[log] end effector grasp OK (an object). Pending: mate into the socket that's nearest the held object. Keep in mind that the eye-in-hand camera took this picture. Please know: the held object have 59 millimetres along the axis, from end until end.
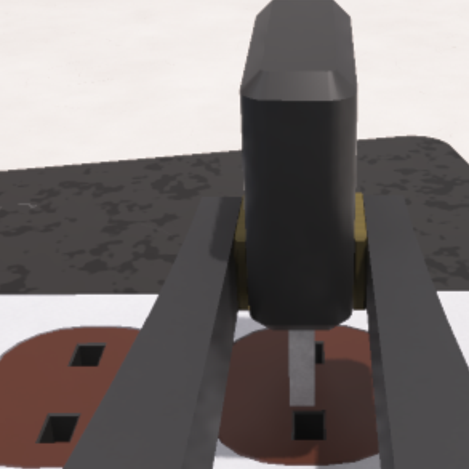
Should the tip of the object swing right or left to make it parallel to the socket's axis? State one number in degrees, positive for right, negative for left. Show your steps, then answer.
Tip at [303, 355]
50 mm back along its center line: [301, 88]
If it were straight, that would be at [298, 83]
The difference has a component of 2.6 px right
At about 6.56 px/mm, that's 2.6 / 6.56 = 0.4 mm
Its rear end leans asin(0.4 / 50) = 0° that way
=> 0
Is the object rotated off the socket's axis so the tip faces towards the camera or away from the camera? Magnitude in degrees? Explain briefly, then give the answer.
If it were straight, the object would be seen about 56° from end-on
It's seen about 53° from end-on
Its rear end leans 56 - 53 = 3° towards the camera, so its tip points away from the camera
=> 3° away
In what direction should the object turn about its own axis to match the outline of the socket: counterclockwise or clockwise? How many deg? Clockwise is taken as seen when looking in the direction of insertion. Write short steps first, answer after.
Across its tip, its midline runs from [292, 355] to [314, 355]
Matched to the socket, that would run from [292, 355] to [314, 355]
So it's rolled about 0°
=> 0°
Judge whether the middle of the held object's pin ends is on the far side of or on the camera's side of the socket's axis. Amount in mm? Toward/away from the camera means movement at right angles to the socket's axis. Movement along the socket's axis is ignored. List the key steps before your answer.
Tip at [303, 355], socket at [309, 386]
Gap along the axis ≈ 6.0 mm
Pushed straight in, it lands at [303, 383]
Its miss has a component of 3.0 px away from the camera
Scale that way ≈ 3.27 px/mm
Offset = 3.0 / 3.27 = 0.9 mm
=> 0.9 mm to the far side
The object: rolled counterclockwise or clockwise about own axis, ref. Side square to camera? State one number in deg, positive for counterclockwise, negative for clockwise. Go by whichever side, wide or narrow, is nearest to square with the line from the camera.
-1
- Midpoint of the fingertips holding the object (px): [303, 227]
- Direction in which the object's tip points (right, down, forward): [-0.01, 0.87, 0.49]
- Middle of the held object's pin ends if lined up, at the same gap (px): [308, 358]
